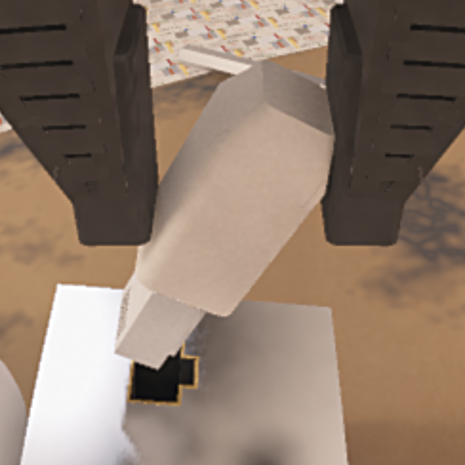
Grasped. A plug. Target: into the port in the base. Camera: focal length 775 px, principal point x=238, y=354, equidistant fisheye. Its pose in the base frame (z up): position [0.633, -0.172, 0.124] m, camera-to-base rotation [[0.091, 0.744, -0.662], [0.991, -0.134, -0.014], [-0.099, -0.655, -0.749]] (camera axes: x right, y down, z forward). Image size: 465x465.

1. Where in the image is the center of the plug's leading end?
x=138, y=330

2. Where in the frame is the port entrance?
x=156, y=369

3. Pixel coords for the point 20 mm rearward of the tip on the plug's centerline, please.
x=203, y=234

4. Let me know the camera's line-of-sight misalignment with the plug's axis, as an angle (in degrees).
45

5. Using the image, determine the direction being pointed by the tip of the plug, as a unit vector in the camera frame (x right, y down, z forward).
[-0.48, 0.57, 0.66]

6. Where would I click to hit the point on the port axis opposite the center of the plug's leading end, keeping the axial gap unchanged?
x=158, y=340

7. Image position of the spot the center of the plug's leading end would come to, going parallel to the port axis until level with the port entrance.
x=137, y=359

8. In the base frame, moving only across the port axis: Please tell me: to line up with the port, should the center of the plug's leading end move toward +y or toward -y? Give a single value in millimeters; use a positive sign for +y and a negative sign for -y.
2.6

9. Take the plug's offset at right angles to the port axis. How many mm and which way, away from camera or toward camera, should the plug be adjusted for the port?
1.7 mm toward the camera.

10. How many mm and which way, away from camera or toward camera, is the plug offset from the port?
1.7 mm away from the camera.

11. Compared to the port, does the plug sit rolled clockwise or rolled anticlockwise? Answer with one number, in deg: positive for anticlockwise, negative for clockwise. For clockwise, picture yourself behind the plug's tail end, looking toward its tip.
0

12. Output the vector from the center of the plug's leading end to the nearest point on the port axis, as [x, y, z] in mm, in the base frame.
[1.8, 2.6, -0.6]

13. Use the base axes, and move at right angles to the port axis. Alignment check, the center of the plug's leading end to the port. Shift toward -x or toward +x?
+x

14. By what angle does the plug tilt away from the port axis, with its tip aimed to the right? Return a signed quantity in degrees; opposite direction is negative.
-22

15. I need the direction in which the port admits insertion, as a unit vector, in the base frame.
[-0.02, -0.21, -0.98]
